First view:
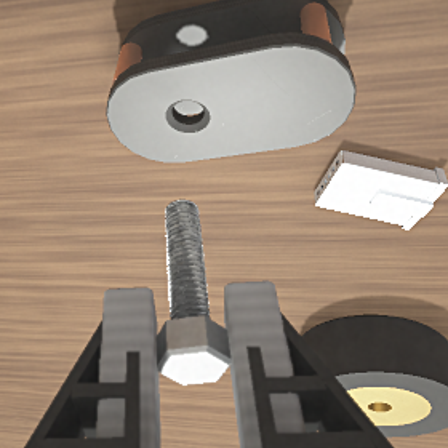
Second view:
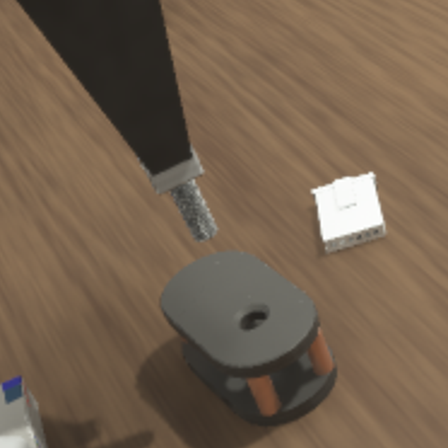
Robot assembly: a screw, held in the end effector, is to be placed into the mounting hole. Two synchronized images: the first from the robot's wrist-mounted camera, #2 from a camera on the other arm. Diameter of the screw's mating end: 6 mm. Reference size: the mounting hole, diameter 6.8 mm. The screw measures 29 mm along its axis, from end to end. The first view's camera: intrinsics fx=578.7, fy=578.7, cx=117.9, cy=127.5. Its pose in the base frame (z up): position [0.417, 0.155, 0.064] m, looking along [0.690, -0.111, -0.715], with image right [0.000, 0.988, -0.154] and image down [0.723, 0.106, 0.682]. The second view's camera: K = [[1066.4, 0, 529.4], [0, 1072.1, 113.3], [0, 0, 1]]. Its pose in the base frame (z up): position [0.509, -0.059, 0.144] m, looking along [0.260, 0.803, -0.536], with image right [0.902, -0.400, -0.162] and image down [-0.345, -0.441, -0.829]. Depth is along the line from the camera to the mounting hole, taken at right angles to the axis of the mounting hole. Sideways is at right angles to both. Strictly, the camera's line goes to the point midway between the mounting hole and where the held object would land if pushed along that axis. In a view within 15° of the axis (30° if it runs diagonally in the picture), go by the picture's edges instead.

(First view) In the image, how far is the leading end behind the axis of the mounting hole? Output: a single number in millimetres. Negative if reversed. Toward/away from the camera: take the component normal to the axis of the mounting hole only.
-2.3
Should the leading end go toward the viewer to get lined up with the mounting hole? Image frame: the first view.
No
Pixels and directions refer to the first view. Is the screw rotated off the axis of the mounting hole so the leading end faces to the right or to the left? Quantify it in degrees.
7° left
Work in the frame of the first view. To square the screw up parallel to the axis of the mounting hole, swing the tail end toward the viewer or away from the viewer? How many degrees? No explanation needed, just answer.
3° away
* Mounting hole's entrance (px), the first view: x=187, y=116
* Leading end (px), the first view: x=181, y=210
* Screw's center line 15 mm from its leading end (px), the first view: x=187, y=283
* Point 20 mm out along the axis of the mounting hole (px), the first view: x=180, y=189
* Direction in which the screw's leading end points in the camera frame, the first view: [0.03, -0.65, 0.76]
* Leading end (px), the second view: x=206, y=234
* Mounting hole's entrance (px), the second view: x=251, y=316
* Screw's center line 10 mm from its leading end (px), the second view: x=188, y=199
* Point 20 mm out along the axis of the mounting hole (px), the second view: x=225, y=254
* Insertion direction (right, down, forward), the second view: [0.16, 0.83, 0.54]
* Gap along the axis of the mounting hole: 26.7 mm
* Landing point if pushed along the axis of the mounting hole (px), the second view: x=241, y=319
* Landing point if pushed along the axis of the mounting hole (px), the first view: x=191, y=108
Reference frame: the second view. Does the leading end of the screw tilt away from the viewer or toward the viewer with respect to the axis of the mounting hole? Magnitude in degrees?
8° toward
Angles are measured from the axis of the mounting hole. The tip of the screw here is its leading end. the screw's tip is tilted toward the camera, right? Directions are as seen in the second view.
yes
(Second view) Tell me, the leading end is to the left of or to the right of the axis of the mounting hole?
Left
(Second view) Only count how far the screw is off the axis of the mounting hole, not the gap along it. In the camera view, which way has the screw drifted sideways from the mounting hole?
To the left
